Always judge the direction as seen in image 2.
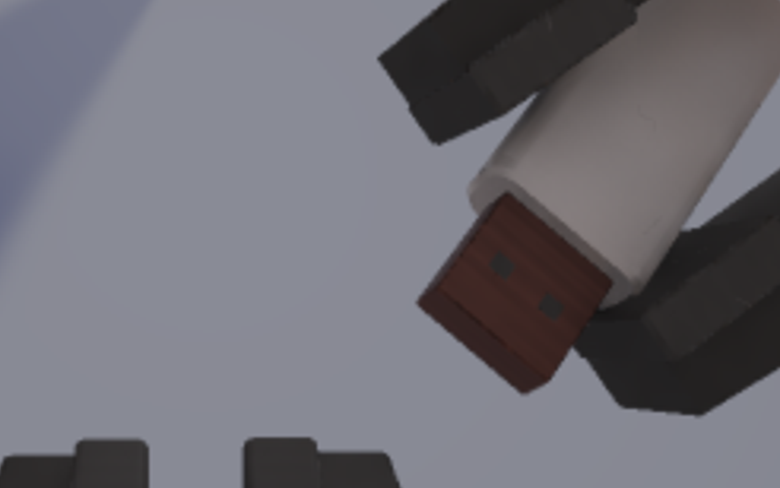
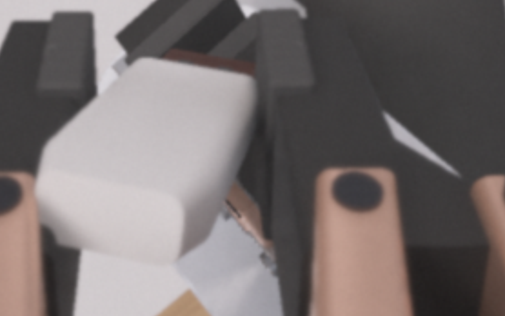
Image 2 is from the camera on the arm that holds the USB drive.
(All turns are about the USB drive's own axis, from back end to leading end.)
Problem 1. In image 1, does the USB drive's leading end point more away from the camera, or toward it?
toward

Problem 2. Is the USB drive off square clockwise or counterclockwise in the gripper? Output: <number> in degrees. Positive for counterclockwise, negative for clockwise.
-7
